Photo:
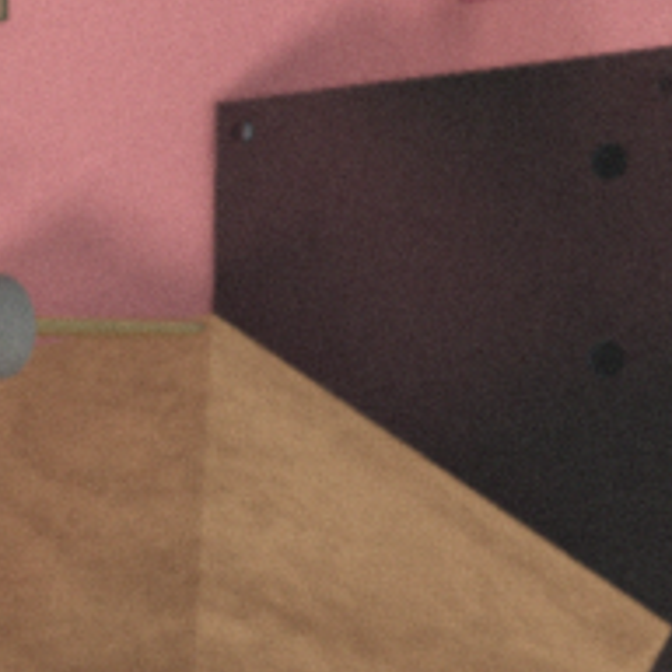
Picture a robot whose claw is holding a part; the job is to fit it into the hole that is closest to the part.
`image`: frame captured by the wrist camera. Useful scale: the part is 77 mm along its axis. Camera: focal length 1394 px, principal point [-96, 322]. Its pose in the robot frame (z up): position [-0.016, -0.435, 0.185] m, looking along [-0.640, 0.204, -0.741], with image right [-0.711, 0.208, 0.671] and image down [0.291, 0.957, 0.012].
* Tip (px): [206, 327]
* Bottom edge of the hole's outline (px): [606, 377]
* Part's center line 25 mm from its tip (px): [23, 326]
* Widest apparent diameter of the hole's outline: 39 px
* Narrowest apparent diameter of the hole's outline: 37 px
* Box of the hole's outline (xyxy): [586, 339, 625, 377]
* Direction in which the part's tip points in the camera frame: [0.77, 0.01, 0.64]
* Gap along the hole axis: 77.1 mm
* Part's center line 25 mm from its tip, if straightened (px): [31, 326]
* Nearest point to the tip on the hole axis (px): [271, 366]
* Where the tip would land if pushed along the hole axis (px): [549, 330]

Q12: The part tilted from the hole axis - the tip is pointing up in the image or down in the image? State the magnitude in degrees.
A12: 0°

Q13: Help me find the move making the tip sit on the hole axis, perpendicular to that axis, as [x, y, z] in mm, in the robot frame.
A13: [1.0, 3.4, 7.3]

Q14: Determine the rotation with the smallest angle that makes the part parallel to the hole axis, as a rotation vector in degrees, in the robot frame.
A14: [-1, -2, 0]

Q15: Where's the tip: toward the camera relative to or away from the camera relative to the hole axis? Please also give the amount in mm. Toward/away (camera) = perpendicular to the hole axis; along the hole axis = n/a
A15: Away, 7.2 mm

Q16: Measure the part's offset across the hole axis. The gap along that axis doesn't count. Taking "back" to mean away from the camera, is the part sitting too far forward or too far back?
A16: too far back

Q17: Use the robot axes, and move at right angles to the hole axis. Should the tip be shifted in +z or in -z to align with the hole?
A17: +z
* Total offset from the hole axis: 8.1 mm
